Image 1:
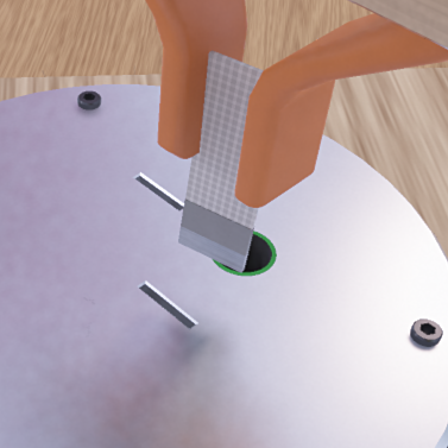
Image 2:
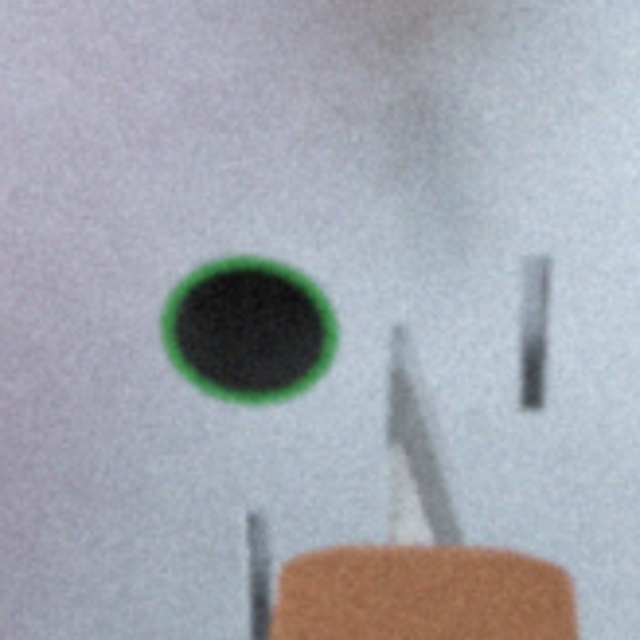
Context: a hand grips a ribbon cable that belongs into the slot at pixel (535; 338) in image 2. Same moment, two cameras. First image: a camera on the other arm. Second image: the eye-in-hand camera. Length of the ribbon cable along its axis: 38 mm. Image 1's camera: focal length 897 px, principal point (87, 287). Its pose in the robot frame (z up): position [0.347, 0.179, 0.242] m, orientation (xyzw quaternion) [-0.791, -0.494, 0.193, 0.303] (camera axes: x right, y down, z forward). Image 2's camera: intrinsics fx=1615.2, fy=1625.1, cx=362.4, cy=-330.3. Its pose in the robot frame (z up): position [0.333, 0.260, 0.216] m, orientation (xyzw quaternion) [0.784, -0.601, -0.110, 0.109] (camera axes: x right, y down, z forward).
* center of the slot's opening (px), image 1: (167, 304)
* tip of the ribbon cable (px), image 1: (210, 255)
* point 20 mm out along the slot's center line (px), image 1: (174, 218)
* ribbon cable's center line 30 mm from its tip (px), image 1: (239, 111)
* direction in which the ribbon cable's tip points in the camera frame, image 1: [-0.03, 0.64, 0.77]
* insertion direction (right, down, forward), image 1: [0.01, 0.67, 0.74]
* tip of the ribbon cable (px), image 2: (426, 406)
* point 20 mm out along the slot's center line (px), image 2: (556, 596)
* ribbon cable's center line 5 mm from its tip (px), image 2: (425, 466)
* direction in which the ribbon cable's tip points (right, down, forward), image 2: [0.04, -0.25, 0.97]
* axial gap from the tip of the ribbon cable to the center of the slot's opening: 9 mm
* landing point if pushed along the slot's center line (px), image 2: (426, 308)
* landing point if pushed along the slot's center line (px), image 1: (205, 290)

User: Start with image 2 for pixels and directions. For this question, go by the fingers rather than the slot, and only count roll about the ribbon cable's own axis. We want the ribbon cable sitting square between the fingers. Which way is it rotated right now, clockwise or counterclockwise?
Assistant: Right now it's rotated counterclockwise, by 16°.

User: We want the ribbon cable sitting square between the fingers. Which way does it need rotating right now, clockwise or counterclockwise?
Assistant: It needs rotating clockwise, by 16°.

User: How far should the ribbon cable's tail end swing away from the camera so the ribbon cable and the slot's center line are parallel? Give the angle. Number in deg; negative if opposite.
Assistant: 3

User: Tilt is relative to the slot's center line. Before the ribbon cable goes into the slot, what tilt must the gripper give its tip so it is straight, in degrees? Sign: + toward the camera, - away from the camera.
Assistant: +3°

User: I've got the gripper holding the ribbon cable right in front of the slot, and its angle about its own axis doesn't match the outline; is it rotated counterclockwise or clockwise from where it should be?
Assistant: It's rotated 16° counterclockwise from where it should be.

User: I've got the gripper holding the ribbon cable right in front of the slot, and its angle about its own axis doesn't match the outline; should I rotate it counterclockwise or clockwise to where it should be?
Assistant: Rotate it 16° clockwise.

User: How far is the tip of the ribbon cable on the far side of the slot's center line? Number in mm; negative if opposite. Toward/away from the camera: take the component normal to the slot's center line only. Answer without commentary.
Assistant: -3

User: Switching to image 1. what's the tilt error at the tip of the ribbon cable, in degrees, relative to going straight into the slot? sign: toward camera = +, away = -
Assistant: -2°

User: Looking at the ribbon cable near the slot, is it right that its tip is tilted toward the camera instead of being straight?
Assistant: No
